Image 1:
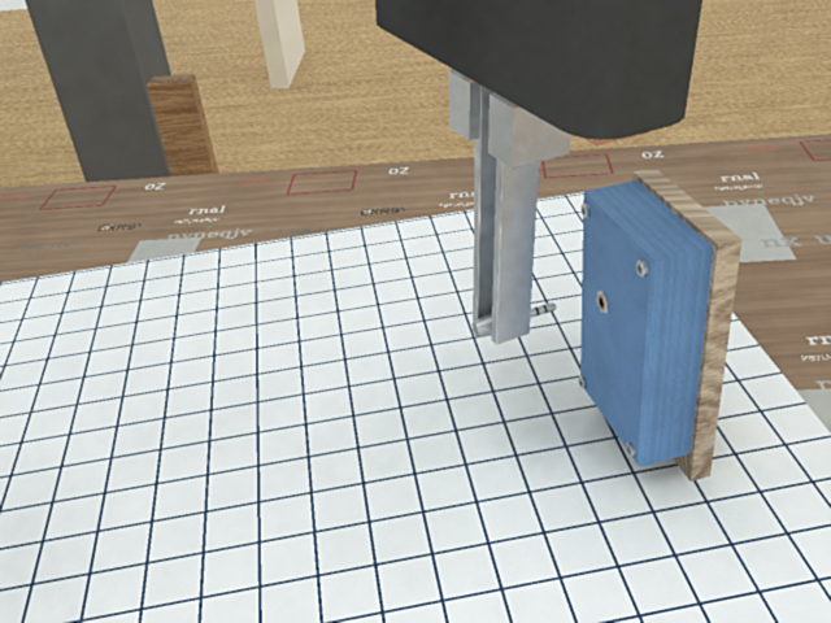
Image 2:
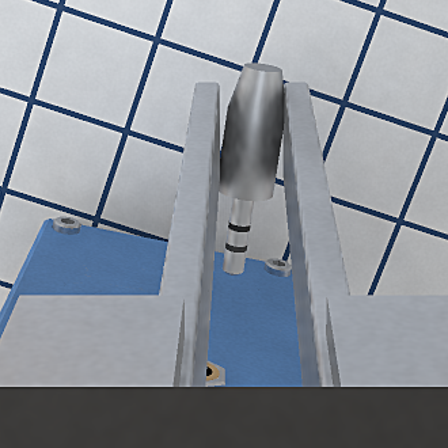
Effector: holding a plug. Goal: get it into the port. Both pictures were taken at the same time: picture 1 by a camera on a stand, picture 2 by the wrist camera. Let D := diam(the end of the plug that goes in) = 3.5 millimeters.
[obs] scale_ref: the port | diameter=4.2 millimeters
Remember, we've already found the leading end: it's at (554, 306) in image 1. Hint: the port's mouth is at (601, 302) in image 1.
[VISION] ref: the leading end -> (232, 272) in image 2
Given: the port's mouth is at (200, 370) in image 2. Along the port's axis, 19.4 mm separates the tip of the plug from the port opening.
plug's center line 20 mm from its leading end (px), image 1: (508, 319)
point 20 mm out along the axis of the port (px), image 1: (554, 313)
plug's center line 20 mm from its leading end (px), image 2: (250, 155)
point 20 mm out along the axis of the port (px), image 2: (225, 261)
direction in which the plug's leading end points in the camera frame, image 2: [-0.14, 0.96, 0.23]
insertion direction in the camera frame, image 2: [-0.22, 0.95, 0.22]
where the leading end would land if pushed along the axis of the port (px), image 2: (207, 379)
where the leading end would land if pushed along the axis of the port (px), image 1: (600, 295)
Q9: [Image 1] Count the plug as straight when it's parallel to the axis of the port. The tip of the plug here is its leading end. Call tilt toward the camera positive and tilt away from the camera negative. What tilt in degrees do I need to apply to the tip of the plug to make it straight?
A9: +4°
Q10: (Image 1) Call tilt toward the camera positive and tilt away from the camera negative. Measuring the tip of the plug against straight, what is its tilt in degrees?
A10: -4°
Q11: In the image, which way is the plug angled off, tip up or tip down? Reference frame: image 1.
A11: Tip up
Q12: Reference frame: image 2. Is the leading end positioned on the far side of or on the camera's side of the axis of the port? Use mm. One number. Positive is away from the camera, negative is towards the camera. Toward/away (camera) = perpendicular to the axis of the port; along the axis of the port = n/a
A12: -3
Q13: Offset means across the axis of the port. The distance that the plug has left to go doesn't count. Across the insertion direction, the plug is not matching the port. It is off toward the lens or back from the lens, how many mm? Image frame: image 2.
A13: Toward the lens, 3 mm.
